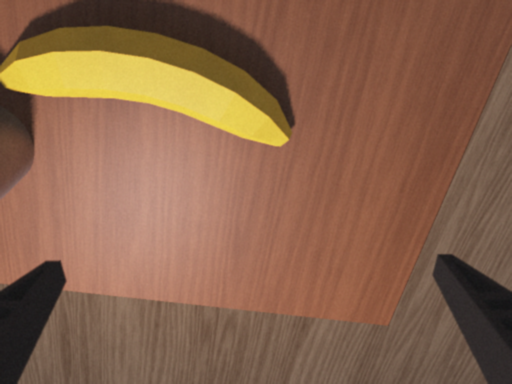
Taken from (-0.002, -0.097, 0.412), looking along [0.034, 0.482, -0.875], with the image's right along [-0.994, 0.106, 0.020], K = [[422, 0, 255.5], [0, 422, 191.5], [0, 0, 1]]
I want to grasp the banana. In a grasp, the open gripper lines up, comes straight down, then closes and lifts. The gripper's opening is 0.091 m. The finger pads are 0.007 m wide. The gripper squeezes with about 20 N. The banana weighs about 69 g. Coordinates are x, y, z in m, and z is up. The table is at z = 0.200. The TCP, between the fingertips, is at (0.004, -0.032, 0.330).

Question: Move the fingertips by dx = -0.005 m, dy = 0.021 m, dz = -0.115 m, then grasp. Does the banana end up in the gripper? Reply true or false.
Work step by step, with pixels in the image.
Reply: Open fingertips: (172, 154) and (351, 152)
Their height above the table: 0.015 m
Way in: clear.
Between the pads: nothing. They close 0.003 m to the side of it.
Answer: false

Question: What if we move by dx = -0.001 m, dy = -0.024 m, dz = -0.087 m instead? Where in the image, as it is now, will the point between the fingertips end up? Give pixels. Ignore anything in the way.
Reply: (245, 80)

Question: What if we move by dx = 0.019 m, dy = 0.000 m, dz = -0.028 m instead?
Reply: (187, 215)

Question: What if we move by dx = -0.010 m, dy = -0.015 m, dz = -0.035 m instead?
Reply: (278, 151)

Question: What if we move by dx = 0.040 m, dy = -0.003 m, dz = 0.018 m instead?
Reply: (59, 331)

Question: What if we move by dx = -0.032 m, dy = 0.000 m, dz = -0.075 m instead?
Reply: (328, 139)

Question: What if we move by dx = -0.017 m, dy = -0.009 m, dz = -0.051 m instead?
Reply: (295, 145)

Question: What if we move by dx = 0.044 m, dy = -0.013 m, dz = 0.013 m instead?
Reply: (33, 278)

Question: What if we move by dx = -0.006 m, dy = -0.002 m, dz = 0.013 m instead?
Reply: (276, 294)
